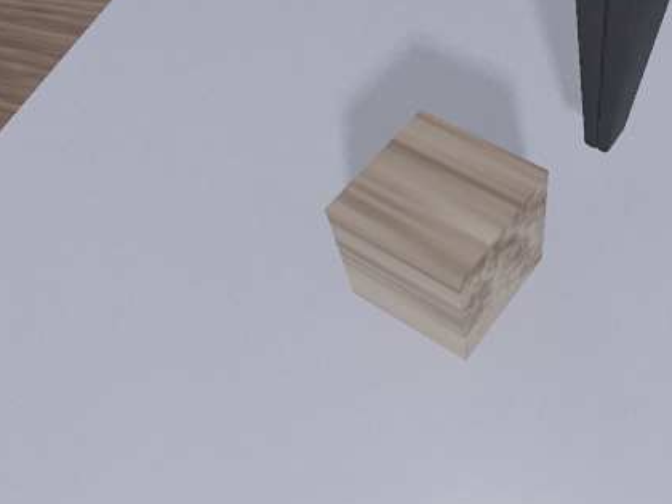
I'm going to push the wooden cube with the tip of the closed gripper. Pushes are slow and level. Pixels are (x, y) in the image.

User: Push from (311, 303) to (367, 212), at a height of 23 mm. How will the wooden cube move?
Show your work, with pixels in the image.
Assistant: In the image, it goes mostly up.
The center of mass is at (443, 236). Projected to the push's height, it's at (442, 226).
The push's line passes left of the center of mass.
Pushing up, left of the center of mass, turns it clockwise.
Answer: It slides, and turns clockwise by about 30° (seen from above).
